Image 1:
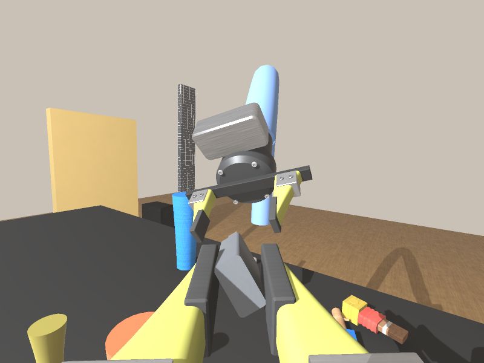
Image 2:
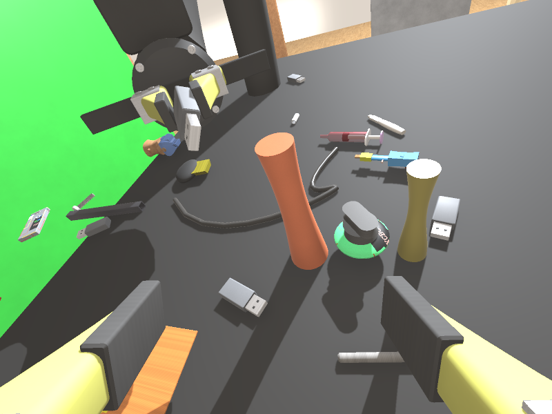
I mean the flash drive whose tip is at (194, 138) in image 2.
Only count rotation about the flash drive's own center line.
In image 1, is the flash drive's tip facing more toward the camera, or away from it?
away
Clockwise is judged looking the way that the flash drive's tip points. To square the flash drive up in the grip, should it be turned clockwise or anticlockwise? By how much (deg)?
29 degrees clockwise
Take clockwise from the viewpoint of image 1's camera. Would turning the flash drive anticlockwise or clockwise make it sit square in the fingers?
clockwise
